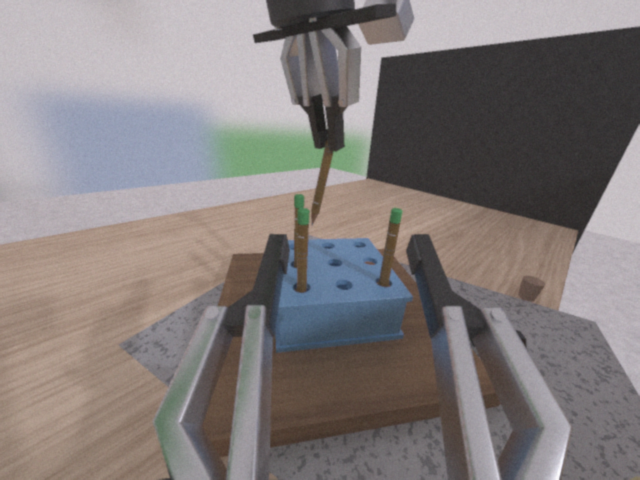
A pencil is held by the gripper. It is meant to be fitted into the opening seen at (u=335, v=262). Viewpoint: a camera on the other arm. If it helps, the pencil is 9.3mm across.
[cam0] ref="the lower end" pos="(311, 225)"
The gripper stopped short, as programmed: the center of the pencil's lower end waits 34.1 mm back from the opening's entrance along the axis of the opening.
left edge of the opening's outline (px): (327, 262)
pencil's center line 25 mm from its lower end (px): (317, 202)
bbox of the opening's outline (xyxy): [327, 258, 342, 266]
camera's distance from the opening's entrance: 26.5 cm
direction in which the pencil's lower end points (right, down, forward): [-0.23, 0.89, 0.40]
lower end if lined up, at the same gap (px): (337, 232)
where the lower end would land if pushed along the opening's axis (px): (310, 254)
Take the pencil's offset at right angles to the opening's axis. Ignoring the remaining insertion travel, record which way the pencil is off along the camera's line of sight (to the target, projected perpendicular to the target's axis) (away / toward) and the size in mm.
Away, 13.2 mm
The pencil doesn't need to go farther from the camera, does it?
No, it doesn't.
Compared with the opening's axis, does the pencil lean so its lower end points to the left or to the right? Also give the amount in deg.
9.5° left
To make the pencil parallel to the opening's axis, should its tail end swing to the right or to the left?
left
